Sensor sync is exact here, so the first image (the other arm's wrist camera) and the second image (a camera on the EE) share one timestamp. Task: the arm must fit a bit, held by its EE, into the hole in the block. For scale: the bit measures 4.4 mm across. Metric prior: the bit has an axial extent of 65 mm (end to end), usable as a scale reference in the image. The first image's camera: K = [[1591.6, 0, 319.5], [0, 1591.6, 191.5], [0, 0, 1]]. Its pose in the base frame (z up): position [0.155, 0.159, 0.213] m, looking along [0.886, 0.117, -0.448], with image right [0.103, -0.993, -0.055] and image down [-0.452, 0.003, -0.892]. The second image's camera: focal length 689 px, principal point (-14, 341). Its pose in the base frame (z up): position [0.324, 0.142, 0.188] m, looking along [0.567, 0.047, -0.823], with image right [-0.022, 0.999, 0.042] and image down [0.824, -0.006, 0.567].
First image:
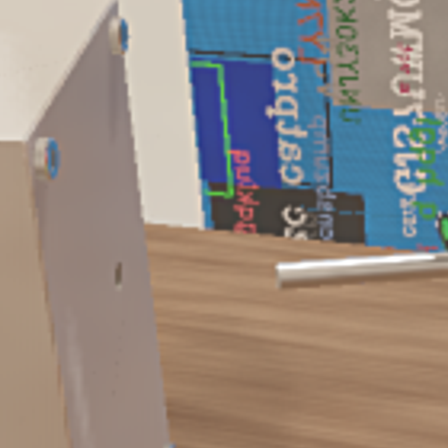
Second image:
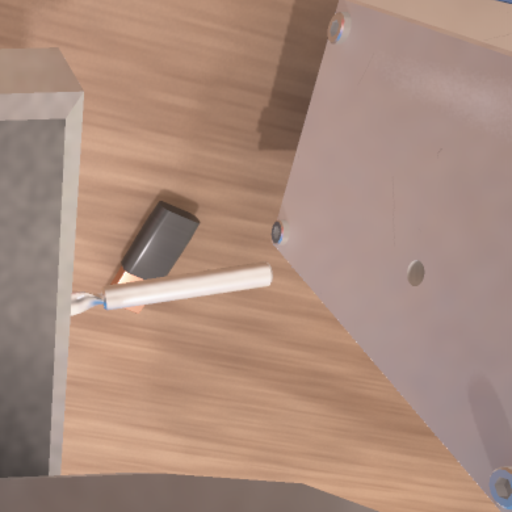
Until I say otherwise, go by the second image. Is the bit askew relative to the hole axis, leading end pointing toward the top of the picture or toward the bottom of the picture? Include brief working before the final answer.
Leading end at (269, 273)
30 mm back along its center line: (99, 299)
If it were straight, that would be at (100, 273)
The difference has a component of 25.8 px toward the bottom of the picture
At about 5.67 px/mm, that's 25.8 / 5.67 = 4.6 mm
Its tail end leans asin(4.6 / 30) = 9° that way, so its leading end points toward the top of the picture
Answer: Up

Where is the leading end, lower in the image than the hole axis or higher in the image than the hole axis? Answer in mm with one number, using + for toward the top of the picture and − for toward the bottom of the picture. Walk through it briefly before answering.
Leading end at (269, 273), hole at (415, 273)
Gap along the axis ≈ 26.6 mm
Pushed straight in, it lands at (415, 273)
Its miss has a component of 0.0 px toward the top of the picture
Scale that way ≈ 5.66 px/mm
Offset = 0.0 / 5.66 = 0.0 mm
Answer: 0.0

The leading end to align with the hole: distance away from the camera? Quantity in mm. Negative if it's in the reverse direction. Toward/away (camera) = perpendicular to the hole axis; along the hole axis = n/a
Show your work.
The second image: leading end at (269, 273), hole at (415, 273)
The first image: leading end at (276, 276), hole at (118, 276)
Let g be the gap along the axis, d the offset away from the second image's camera, and s the offset downward in the second image
s ≈ 0.0 mm
In the second image it looks 21.9 mm out along the axis: 0.82 g + 0.57 d = 21.9
In the first image it looks 0.0 mm across the axis (down is positive): 0.52 d - 0.86 s = 0.0
Solving: g = 26.7 mm, d = 0.0 mm
Answer: 0.0

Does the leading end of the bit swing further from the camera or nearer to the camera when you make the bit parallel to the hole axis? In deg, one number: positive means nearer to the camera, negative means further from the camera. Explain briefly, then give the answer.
If it were straight, the bit would be seen about 65° from end-on
It's seen about 72° from end-on
Its tail end leans 72 - 65 = 7° further from the camera, so its leading end points nearer to the camera
Answer: -7

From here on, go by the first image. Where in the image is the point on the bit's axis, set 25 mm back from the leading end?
(426, 266)

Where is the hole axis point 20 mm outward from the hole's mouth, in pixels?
(236, 276)

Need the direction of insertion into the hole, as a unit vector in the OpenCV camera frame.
[-0.99, 0.00, 0.12]

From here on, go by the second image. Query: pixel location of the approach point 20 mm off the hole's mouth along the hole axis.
(305, 273)

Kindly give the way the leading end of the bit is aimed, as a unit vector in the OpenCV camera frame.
[0.99, -0.15, -0.08]

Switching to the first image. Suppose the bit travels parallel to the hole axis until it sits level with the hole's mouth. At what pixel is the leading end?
(118, 276)

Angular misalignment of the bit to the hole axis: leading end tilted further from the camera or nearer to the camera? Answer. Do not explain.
Nearer

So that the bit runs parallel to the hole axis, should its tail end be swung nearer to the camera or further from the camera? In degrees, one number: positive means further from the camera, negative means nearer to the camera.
-10
